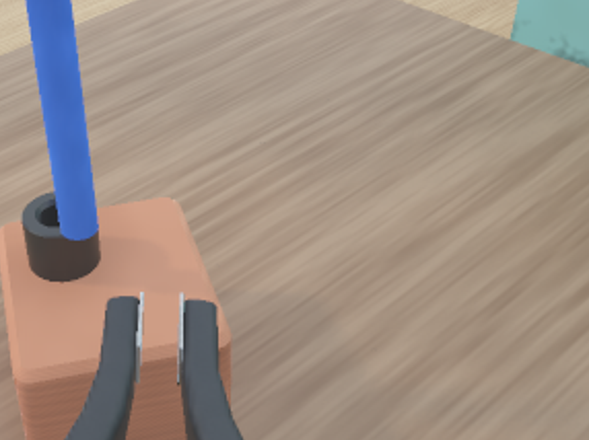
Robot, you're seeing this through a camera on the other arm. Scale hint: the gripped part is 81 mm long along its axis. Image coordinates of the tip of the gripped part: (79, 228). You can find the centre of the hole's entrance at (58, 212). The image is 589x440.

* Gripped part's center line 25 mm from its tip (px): (66, 132)
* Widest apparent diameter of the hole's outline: 39 px
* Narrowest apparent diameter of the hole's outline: 24 px
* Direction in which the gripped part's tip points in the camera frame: [0.08, 0.80, 0.59]
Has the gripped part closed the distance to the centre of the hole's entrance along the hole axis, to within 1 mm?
Yes
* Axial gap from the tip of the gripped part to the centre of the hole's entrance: 0 mm
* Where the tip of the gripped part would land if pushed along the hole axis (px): (79, 228)
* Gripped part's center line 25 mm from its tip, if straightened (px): (68, 132)
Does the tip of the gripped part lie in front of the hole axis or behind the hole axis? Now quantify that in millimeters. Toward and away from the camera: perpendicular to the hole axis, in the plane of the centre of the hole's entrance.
In front, 7 mm
